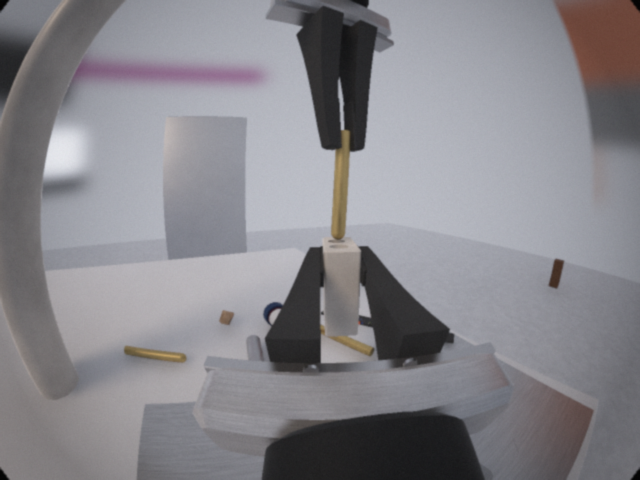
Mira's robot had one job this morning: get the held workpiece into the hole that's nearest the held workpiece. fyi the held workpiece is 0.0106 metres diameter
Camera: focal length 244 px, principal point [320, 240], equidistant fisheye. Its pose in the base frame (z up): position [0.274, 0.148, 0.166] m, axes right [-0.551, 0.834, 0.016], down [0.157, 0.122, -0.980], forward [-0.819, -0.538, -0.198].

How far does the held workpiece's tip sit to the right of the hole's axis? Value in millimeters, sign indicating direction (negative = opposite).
0.8

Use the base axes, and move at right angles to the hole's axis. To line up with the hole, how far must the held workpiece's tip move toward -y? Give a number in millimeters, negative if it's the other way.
1.7

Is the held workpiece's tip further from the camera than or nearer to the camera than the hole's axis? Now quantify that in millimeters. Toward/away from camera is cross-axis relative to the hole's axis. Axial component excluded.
Hard to tell from this view: probably between 5.0 mm nearer and 11.0 mm further. I'd look again from closer, or from another side.

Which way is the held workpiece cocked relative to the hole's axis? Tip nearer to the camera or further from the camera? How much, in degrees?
nearer, 1.6°

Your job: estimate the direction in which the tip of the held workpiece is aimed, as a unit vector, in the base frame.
[0.04, -0.01, -1.00]

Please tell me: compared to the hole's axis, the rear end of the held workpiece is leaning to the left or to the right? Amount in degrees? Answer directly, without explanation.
right, 3.9°

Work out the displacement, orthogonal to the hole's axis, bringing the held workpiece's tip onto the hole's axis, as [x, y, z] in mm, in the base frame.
[-1.3, -1.7, 0.0]

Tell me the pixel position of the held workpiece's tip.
[337, 239]

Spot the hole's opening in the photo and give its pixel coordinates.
[336, 241]

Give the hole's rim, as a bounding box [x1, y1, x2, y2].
[327, 239, 345, 242]

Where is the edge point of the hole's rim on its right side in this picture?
[345, 241]

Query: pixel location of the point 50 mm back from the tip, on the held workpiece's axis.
[341, 170]

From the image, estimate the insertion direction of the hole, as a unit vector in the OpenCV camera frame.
[0.02, 0.98, 0.19]

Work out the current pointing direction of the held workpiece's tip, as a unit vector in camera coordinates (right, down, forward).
[-0.05, 0.98, 0.17]

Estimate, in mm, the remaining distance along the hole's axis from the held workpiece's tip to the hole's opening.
1.6 mm

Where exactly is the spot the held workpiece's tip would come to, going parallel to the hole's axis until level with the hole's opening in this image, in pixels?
[337, 241]

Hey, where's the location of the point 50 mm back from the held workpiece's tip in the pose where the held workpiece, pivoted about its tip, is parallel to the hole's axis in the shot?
[336, 169]
